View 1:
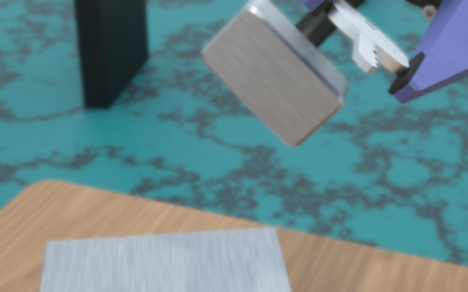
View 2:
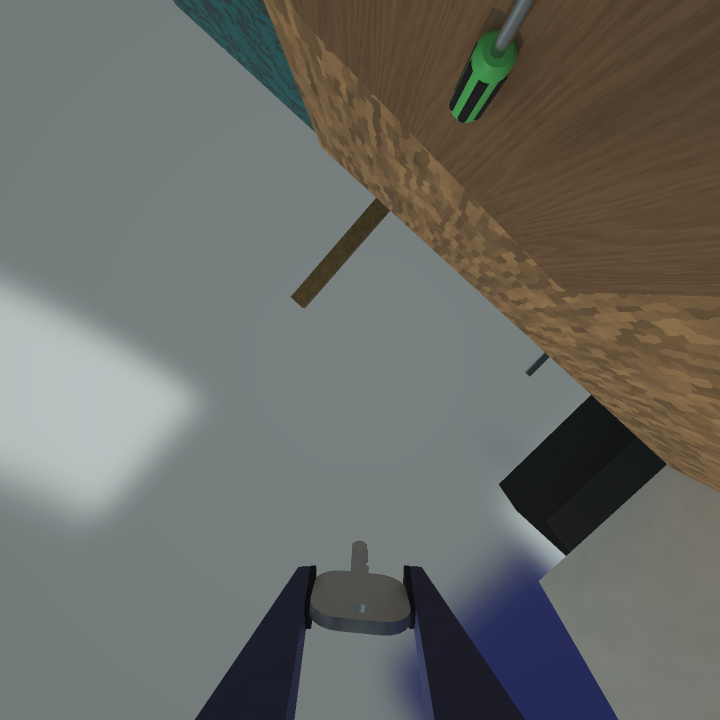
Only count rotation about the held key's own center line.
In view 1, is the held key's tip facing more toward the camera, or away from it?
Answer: Toward
